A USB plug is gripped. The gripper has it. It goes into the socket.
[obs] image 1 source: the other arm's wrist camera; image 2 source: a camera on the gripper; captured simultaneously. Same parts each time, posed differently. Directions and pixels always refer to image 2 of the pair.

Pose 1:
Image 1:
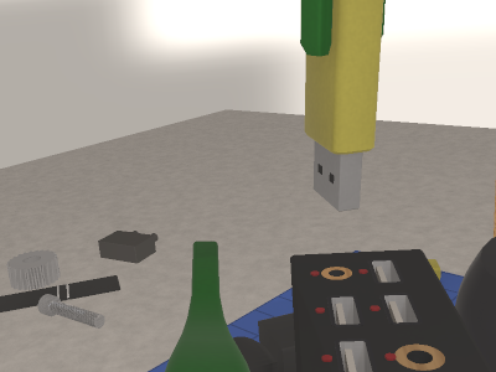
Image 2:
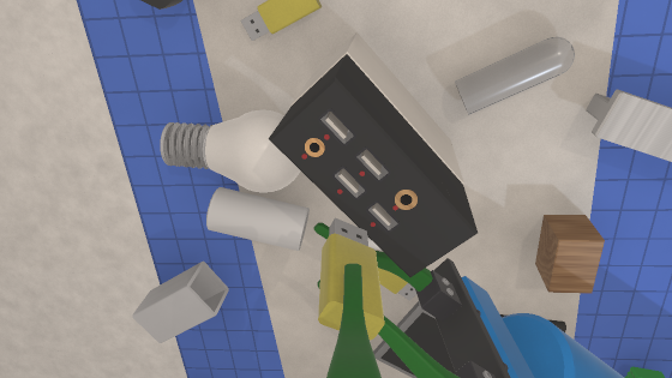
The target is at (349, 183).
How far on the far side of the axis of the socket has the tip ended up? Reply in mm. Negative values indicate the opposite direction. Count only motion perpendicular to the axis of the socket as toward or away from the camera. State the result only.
3.7
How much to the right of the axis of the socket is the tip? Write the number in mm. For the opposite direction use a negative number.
2.4
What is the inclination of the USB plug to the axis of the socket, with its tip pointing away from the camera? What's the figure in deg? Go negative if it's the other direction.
-0.4
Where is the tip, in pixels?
(348, 229)
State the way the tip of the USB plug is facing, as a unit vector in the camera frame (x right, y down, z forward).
[-0.03, -0.47, 0.88]
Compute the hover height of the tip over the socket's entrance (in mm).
26.7

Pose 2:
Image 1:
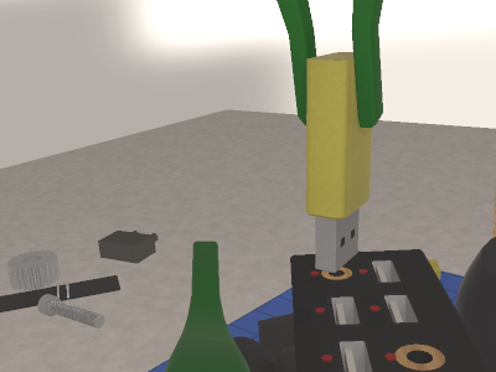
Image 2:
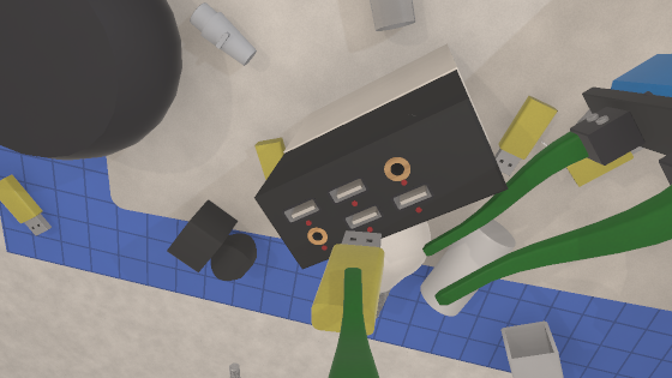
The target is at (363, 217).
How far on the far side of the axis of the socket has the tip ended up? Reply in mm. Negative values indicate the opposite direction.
0.7
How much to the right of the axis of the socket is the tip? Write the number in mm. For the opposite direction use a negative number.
1.3
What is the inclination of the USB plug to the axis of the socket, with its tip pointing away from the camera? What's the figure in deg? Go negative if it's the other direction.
2.7
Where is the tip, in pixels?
(363, 237)
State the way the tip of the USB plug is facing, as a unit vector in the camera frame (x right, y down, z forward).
[0.14, -0.39, 0.91]
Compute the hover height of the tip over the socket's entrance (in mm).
11.9

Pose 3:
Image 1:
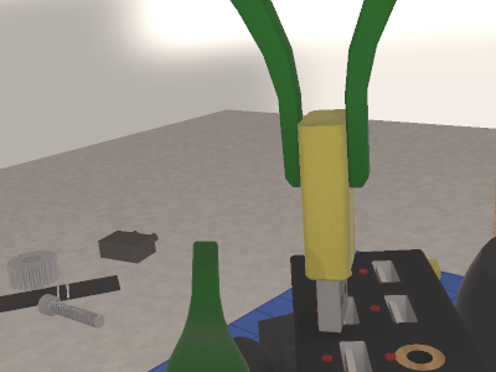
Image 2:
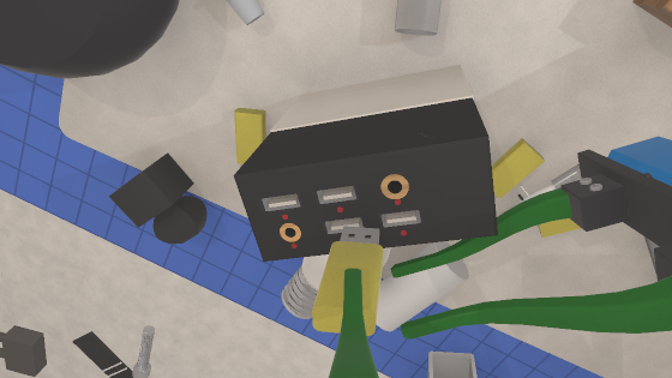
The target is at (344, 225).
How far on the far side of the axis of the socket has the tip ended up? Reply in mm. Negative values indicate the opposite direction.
0.4
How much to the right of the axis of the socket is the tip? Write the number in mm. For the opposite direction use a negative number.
6.1
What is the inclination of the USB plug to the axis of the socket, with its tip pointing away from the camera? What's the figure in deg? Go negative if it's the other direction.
0.0
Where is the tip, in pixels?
(361, 232)
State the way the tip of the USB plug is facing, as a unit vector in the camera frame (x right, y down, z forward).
[0.12, -0.44, 0.89]
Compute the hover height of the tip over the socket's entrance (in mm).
1.2

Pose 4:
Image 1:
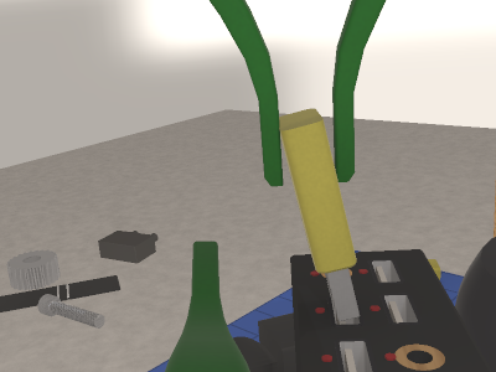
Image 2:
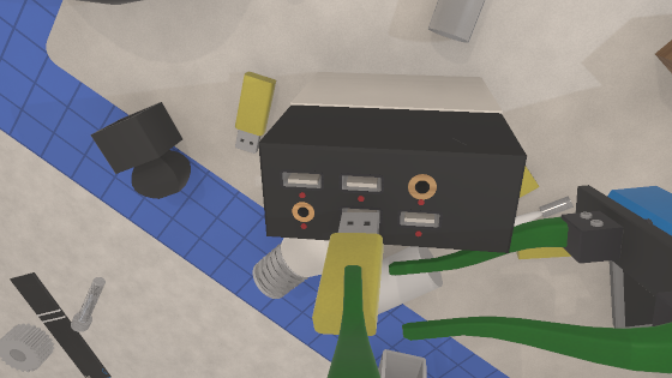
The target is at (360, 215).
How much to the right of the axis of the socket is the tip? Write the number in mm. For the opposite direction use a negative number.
0.2
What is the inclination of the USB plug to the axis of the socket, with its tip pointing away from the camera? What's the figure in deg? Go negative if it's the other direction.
-10.4
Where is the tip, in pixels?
(360, 217)
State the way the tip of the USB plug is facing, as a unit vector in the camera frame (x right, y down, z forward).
[0.11, -0.59, 0.80]
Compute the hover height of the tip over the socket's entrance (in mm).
1.0
